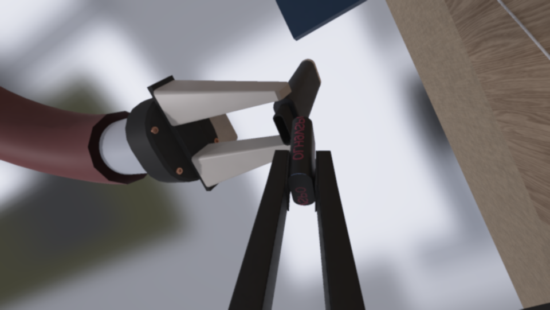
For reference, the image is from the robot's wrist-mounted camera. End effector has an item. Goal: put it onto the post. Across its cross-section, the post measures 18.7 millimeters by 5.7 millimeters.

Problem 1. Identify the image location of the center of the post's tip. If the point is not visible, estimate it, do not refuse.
[282, 130]

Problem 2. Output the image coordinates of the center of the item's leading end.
[304, 133]

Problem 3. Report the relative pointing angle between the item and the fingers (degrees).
0

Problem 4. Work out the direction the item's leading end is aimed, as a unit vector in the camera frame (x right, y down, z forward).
[0.09, -0.74, 0.66]

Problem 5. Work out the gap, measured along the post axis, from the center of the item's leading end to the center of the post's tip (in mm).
7

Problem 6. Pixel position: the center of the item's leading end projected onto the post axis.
[279, 136]

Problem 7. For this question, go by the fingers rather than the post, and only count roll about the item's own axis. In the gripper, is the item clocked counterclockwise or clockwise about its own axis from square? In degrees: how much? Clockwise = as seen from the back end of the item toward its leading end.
7 degrees counterclockwise

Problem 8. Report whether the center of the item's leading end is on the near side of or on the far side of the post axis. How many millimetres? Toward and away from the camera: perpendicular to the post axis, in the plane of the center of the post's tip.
7 mm to the near side

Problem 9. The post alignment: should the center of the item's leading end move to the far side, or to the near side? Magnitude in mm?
7 mm to the far side

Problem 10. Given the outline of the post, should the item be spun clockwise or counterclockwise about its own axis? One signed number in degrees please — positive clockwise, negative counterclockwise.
-15

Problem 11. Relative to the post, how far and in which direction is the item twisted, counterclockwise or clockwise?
It's twisted 15° clockwise.

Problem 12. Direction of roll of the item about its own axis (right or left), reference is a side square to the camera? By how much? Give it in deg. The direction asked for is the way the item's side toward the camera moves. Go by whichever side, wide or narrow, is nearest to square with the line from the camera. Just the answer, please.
8 degrees left

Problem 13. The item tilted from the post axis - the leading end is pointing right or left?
left

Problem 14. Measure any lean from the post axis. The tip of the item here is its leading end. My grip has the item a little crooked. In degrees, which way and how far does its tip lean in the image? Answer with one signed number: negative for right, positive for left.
13°

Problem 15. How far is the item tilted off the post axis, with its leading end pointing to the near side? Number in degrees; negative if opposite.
15

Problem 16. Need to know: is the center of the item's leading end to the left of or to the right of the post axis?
right

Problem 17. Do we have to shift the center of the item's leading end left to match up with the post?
yes
